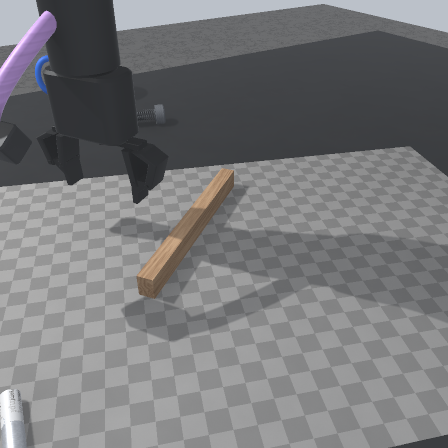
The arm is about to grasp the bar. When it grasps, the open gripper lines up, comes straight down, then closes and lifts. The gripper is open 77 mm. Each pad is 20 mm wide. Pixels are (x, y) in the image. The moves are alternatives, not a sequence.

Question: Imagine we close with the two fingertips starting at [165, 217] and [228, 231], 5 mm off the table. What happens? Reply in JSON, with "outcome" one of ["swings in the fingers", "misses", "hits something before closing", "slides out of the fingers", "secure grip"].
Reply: {"outcome": "secure grip"}

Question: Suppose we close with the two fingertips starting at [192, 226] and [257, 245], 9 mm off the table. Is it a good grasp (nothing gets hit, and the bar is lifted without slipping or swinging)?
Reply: No

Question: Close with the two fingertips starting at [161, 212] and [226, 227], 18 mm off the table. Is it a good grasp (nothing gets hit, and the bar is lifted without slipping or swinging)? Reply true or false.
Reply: true

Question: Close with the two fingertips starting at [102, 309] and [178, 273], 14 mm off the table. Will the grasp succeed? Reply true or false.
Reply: false

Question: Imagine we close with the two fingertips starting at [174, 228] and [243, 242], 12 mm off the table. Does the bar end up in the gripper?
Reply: Yes.

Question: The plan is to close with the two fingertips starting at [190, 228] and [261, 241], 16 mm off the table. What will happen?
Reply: A finger hits the bar on the way in.

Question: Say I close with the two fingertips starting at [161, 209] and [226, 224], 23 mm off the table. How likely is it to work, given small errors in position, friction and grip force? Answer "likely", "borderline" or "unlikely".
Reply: borderline

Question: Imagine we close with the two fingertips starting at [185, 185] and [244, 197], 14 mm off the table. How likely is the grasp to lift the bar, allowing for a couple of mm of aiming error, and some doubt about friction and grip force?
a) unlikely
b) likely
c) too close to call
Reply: b

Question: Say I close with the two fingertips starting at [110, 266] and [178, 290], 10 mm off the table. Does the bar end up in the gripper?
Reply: Yes.

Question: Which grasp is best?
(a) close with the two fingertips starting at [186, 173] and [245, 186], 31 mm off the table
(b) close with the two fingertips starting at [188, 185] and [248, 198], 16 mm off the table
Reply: (b)
